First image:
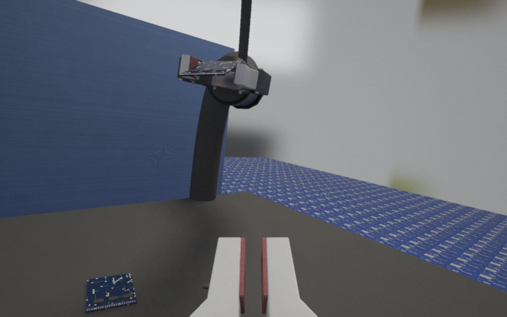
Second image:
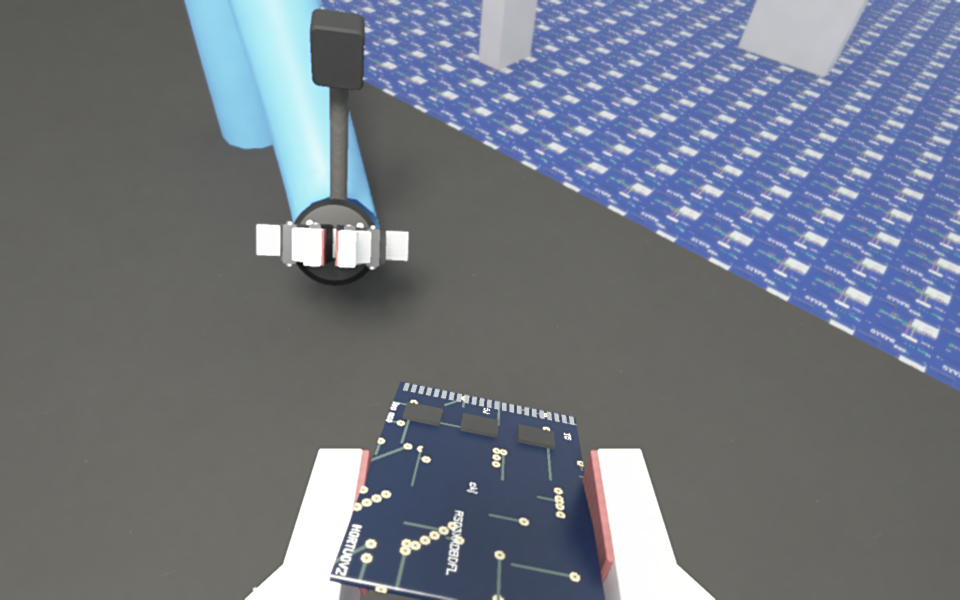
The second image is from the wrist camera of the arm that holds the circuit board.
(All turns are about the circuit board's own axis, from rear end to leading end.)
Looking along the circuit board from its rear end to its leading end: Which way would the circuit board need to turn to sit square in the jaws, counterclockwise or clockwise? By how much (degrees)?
Counterclockwise, 11.3 degrees
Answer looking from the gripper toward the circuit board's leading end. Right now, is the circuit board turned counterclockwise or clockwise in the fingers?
Clockwise
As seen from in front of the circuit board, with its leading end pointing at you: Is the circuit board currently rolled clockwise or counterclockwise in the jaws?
Counterclockwise
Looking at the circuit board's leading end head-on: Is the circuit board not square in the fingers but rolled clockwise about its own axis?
No
